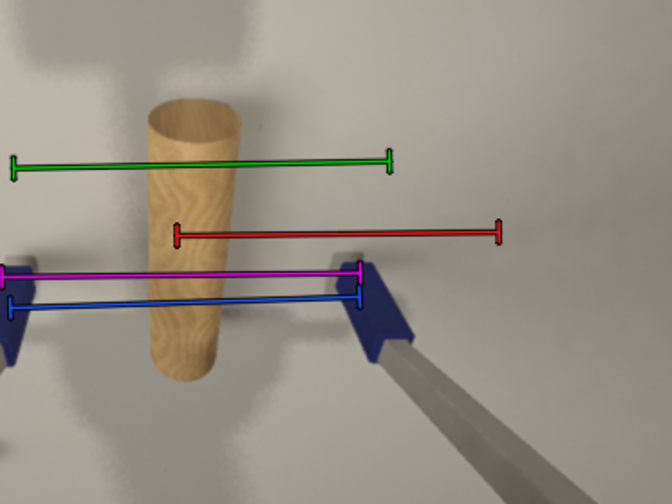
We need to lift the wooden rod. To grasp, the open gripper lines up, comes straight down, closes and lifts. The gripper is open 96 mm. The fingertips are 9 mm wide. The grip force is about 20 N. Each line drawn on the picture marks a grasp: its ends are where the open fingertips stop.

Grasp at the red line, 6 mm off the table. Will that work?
No
